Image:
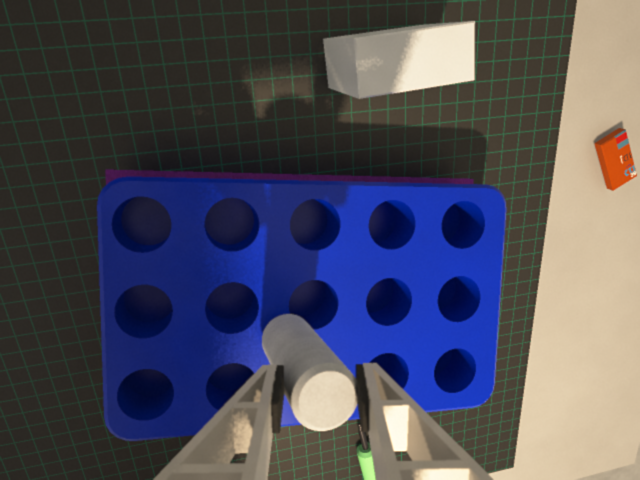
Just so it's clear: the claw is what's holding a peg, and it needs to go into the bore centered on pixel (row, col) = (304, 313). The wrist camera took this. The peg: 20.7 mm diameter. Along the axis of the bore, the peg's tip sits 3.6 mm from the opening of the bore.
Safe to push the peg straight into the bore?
Not yet. Shift the peg 12.4 mm right and 12.0 mm up in the image. Then guide it straight in.
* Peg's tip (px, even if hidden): [286, 337]
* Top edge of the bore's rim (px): [313, 279]
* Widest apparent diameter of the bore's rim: 51 px
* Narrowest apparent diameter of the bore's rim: 48 px
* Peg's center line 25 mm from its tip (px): [300, 358]
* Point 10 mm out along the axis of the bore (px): [319, 311]
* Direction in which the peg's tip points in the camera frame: [-0.27, -0.11, 0.96]
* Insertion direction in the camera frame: [-0.23, -0.12, 0.97]
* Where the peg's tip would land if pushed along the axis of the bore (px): [284, 334]
